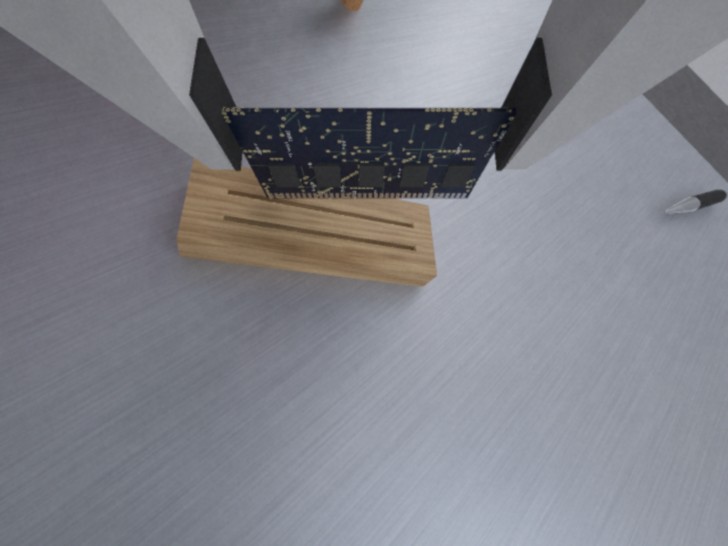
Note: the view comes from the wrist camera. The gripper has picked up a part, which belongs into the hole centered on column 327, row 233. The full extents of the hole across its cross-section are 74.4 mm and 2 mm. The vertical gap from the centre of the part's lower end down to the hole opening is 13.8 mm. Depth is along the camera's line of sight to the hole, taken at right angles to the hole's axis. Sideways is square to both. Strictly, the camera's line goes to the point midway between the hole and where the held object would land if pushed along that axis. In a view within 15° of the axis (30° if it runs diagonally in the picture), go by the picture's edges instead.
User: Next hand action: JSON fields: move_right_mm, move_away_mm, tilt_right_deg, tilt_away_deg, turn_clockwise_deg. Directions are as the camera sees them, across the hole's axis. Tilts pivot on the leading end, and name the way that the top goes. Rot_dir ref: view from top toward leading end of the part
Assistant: {"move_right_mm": -6.3, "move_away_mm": -13.7, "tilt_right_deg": 14, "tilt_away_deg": 17, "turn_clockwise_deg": 0}

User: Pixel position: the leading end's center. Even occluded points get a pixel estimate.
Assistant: (367, 196)

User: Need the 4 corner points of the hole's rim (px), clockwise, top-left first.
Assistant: (227, 214), (411, 245), (412, 249), (227, 219)

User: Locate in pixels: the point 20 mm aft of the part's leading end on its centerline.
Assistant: (368, 165)

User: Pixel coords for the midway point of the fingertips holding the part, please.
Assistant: (368, 148)

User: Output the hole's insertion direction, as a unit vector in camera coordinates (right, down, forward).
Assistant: [-0.34, 0.39, 0.86]

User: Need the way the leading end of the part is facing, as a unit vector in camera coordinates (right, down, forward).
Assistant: [0.00, 0.26, 0.96]

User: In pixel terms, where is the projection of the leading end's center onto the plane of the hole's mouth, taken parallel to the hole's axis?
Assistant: (355, 216)
